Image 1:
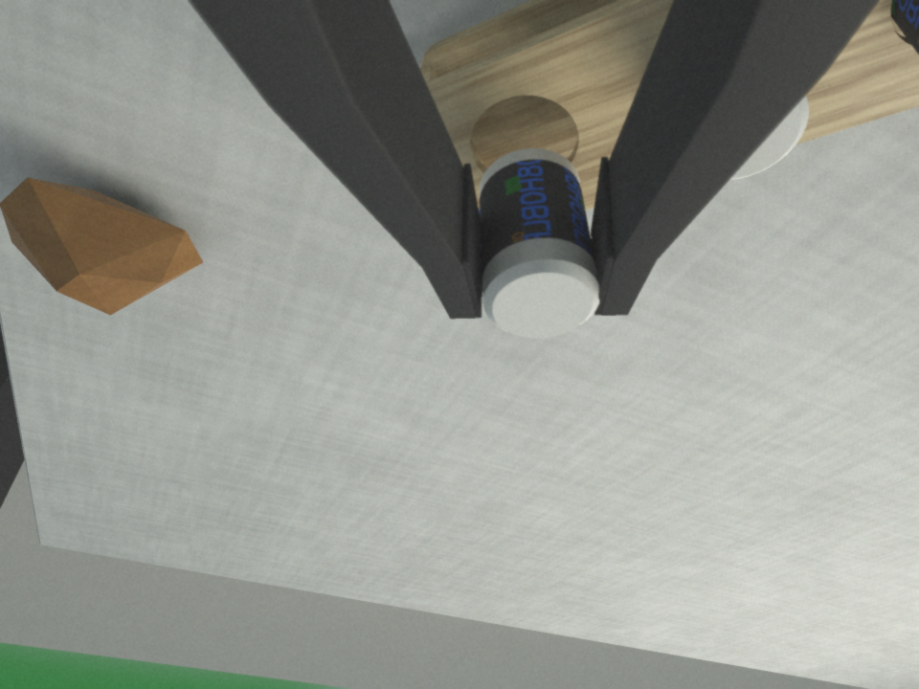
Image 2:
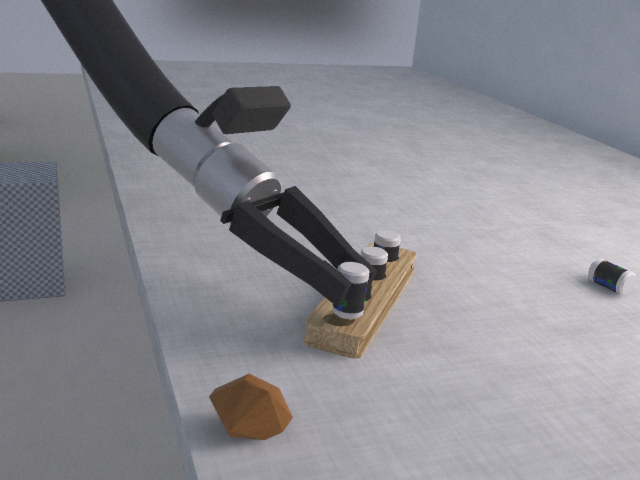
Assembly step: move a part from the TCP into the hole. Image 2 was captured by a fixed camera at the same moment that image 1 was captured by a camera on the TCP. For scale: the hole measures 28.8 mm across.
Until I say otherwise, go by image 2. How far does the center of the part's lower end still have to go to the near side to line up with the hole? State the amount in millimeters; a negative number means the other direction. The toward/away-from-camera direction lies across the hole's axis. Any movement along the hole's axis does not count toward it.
-3.8

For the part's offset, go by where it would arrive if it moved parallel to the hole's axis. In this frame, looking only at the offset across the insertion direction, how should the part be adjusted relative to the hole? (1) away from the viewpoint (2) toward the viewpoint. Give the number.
1

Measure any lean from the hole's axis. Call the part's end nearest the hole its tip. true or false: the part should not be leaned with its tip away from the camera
false

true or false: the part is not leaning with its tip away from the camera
true

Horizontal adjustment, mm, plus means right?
-6.8 mm

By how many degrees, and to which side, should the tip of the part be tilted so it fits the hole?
2° to the right

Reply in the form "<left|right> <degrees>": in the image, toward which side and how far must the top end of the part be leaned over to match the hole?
left 2
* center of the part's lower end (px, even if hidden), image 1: (528, 186)
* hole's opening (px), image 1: (524, 144)
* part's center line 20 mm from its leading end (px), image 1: (534, 237)
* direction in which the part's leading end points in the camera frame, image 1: [-0.01, -0.79, 0.61]
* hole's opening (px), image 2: (338, 317)
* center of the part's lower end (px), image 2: (347, 313)
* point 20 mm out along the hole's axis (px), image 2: (340, 297)
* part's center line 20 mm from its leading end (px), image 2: (350, 292)
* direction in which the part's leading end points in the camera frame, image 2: [-0.12, 0.93, 0.35]
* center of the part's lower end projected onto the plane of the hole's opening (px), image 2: (346, 320)
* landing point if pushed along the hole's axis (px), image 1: (528, 167)
